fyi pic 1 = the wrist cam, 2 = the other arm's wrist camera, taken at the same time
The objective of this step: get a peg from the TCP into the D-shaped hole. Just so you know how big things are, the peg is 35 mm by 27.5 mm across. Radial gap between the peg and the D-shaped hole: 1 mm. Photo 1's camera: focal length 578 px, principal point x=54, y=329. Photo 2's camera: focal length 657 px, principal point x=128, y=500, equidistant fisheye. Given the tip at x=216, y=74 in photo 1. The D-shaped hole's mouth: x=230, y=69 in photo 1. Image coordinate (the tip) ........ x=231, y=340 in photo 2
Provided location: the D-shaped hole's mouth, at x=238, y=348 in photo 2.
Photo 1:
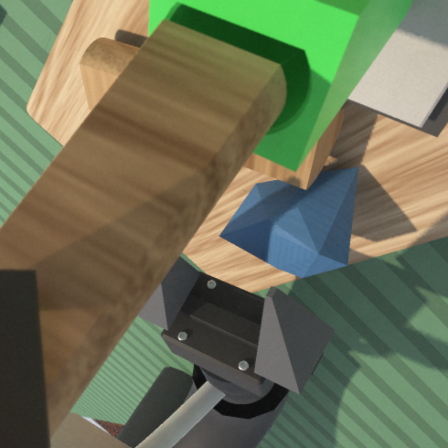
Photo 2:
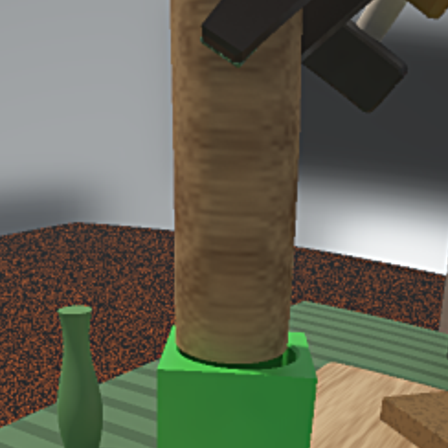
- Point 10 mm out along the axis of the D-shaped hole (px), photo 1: x=207, y=97
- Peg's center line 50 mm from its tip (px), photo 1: x=94, y=238
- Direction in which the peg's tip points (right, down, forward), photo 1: [0.58, -0.80, 0.16]
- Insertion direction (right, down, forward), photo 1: [0.59, -0.76, 0.25]
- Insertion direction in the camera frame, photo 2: [0.02, 0.85, 0.52]
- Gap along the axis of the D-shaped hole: 2.7 mm
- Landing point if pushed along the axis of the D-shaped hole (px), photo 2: x=231, y=348
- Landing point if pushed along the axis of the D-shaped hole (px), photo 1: x=221, y=66
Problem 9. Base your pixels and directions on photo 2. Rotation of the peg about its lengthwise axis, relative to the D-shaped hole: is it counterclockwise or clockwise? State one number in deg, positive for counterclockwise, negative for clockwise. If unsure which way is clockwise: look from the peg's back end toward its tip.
0
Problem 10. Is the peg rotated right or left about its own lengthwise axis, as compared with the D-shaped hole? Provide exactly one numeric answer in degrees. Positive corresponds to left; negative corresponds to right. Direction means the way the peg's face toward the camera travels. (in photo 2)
0
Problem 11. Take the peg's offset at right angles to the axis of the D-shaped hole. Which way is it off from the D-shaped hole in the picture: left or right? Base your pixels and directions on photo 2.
Left
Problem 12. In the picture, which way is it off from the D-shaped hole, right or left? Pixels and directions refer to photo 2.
left
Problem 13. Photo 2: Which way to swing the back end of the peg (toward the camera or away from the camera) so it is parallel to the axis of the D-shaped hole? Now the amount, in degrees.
Away, 5°
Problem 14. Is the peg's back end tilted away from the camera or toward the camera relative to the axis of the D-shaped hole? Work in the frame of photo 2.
Toward
